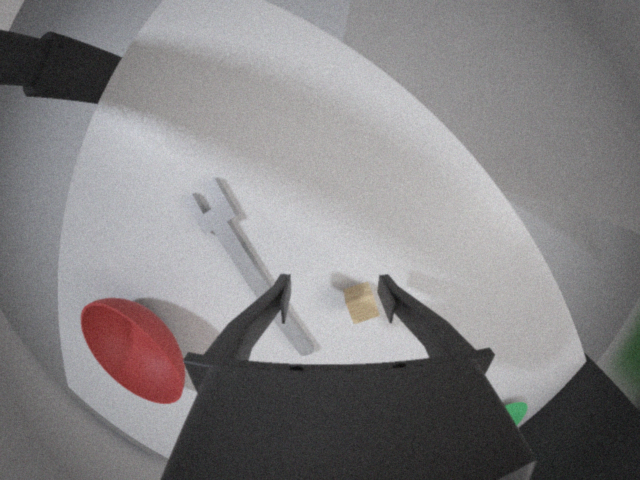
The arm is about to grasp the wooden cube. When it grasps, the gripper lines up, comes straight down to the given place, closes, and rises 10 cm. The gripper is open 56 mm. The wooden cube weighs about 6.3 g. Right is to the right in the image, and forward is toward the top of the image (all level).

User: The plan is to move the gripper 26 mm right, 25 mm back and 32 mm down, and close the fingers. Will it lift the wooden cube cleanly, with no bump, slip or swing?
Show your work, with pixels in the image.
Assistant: Open fingertips: (329, 292) and (397, 291)
Their height above the table: 7 mm
Way in: clear.
The fingers overlap it by 15 mm from their tips.
Width at the pads: 24 mm
Once gripped, the pads press on it about 10° from head-on.
Weight: about 6.3 g
Center of mass: (361, 302), 8 mm horizontally from the middle of where it's gripped
The pads can hold that.
Answer: Yes
